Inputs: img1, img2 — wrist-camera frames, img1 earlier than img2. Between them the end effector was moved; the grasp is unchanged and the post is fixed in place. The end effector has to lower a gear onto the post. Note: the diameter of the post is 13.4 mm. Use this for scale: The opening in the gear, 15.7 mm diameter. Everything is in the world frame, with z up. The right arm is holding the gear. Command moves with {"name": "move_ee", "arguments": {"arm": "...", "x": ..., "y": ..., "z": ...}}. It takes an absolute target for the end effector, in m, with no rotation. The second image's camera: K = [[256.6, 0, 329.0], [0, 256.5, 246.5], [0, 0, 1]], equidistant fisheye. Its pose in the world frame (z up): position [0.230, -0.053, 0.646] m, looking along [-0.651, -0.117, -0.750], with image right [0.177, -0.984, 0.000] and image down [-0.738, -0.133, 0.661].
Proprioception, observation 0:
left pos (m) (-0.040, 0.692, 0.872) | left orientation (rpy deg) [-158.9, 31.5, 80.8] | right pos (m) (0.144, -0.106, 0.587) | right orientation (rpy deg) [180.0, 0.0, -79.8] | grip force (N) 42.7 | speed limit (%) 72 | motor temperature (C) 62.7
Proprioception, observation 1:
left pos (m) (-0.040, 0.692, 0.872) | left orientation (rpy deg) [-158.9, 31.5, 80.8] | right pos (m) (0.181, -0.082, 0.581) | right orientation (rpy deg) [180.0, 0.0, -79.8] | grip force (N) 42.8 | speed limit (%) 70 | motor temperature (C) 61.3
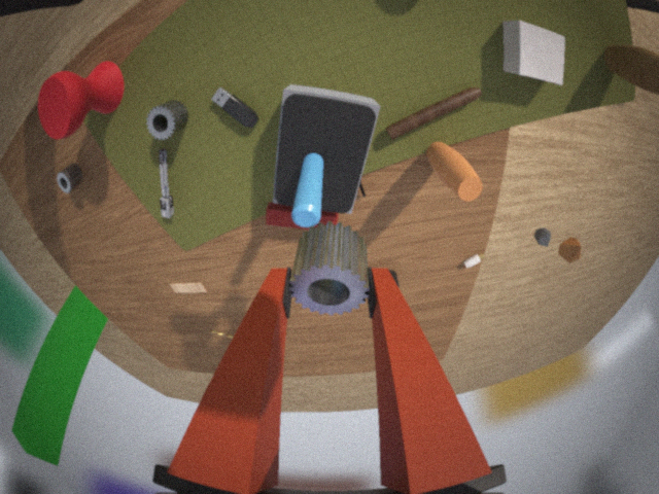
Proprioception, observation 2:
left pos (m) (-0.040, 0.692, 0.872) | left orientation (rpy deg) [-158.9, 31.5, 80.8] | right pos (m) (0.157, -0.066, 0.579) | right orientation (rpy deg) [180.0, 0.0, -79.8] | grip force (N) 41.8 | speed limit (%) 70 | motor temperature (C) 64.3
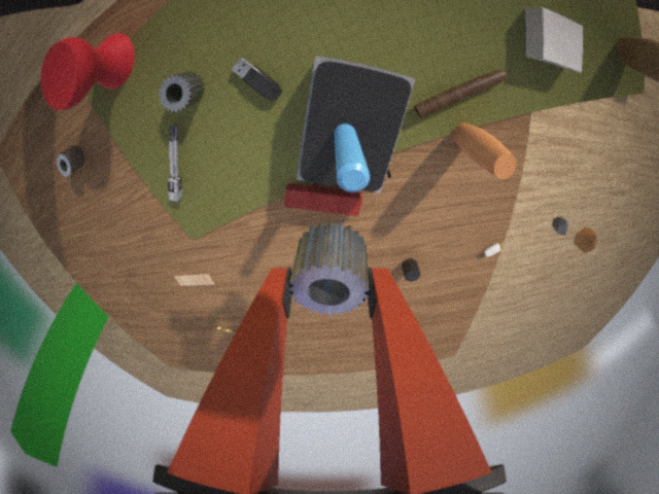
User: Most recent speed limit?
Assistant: 70%
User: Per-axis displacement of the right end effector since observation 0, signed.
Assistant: (0.013, 0.040, -0.008)
